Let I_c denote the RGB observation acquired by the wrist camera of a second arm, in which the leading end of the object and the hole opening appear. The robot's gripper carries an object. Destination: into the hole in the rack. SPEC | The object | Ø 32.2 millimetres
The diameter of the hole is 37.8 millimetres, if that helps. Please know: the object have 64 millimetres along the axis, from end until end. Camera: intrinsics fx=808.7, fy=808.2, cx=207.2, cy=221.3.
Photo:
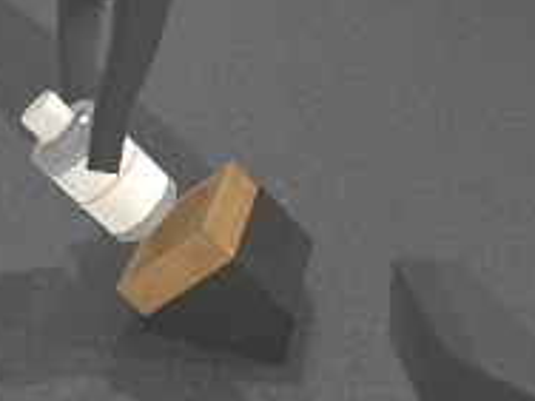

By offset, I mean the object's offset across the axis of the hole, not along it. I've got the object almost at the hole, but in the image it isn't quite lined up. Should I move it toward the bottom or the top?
top
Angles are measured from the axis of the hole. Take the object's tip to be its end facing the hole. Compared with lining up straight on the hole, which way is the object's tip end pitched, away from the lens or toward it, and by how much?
Away from the lens, 11°
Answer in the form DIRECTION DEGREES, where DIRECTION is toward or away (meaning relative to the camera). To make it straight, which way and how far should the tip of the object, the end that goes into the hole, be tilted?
toward 11
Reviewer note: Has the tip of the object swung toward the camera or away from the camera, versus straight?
The tip has swung 11° away from the camera.
